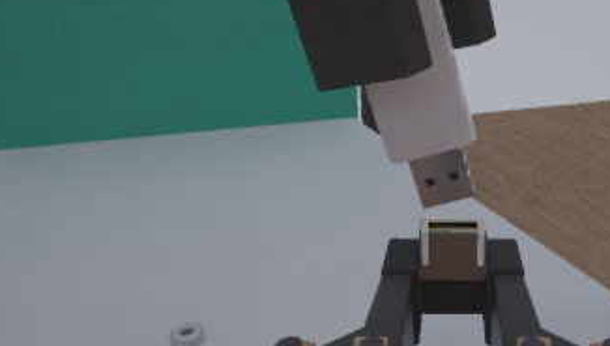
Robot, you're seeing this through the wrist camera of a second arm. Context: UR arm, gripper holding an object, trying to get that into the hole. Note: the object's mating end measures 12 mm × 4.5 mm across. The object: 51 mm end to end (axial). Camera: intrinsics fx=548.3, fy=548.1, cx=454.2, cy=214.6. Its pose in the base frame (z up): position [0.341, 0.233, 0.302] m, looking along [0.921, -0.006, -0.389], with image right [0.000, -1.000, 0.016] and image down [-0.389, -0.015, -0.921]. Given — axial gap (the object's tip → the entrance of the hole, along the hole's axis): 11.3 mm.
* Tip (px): [449, 199]
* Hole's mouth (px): [453, 225]
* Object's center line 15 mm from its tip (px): [430, 136]
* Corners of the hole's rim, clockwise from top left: [428, 221], [477, 221], [477, 229], [428, 229]
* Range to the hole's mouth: 13.7 cm
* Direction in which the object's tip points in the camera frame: [0.27, 0.90, 0.34]
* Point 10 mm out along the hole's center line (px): [453, 187]
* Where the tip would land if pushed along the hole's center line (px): [449, 245]
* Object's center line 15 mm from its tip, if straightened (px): [449, 134]
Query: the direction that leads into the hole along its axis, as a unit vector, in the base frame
[0.00, -0.01, -1.00]
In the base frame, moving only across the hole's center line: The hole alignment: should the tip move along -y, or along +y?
-y
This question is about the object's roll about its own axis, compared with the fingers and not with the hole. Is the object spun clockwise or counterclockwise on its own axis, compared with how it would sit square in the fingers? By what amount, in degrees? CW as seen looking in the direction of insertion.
31° counterclockwise
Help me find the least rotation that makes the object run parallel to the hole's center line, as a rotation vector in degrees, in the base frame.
[16, -2, 0]
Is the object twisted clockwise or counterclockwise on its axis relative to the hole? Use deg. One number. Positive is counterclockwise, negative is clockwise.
-1
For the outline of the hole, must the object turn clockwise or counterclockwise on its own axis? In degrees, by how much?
1° counterclockwise
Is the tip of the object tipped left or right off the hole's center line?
Right
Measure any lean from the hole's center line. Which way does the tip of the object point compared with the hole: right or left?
Right
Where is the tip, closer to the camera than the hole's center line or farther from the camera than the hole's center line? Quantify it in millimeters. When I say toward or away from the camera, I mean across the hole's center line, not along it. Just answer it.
11 mm closer
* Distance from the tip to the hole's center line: 11 mm
